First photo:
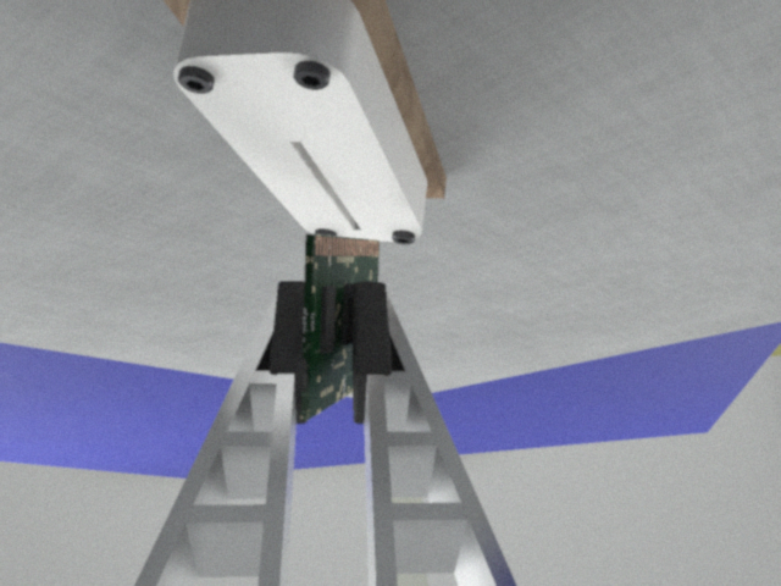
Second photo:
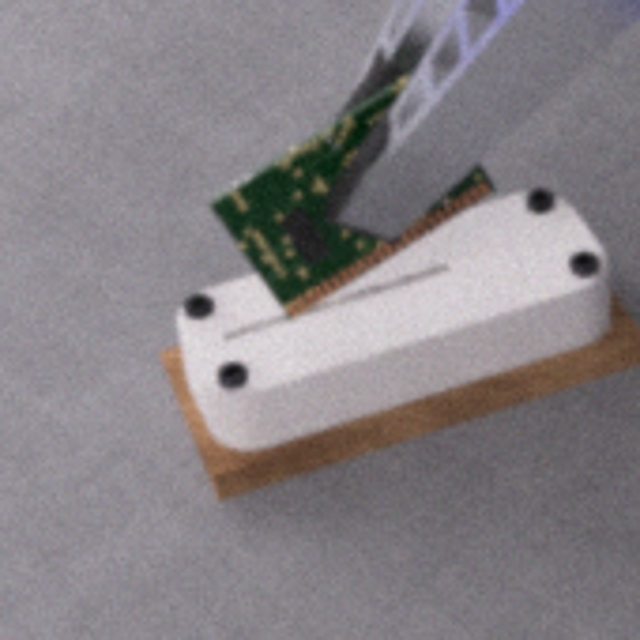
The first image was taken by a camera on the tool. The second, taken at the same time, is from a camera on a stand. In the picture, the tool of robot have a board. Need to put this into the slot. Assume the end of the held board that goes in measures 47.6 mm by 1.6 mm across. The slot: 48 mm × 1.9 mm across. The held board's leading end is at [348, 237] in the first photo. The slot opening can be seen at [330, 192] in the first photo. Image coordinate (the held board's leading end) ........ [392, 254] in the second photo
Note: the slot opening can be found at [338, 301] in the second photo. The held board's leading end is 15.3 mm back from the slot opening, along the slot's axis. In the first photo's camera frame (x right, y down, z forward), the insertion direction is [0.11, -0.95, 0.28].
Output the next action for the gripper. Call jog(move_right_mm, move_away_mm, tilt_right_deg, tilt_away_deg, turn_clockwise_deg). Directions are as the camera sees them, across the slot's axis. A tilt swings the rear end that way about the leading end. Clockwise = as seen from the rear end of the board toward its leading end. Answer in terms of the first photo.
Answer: jog(-5.4, 12.5, -7, -19, -1)
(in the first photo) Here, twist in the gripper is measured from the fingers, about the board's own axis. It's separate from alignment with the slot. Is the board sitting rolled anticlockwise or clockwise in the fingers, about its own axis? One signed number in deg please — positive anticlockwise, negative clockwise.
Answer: 19
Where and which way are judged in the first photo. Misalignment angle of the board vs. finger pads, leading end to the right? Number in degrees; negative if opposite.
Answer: 1
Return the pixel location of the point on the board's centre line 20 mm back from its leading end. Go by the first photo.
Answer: [345, 328]
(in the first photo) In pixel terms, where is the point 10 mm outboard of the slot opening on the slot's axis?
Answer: [324, 230]
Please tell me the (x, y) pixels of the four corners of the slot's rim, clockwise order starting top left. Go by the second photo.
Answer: [223, 333], [446, 263], [450, 269], [226, 339]
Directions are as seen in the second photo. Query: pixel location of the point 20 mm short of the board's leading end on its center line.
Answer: [349, 187]
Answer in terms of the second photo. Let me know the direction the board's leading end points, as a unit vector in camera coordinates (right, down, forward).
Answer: [0.45, 0.74, 0.51]
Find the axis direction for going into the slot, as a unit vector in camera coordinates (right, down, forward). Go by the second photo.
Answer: [0.13, 0.88, 0.47]
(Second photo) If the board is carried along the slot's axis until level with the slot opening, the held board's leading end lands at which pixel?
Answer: [400, 315]
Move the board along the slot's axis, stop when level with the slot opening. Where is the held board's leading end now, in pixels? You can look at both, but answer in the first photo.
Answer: [357, 173]
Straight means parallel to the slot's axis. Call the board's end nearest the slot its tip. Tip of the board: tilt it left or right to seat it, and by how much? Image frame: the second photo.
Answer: Left by 20°
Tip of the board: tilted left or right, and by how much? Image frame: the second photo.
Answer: Right by 20°
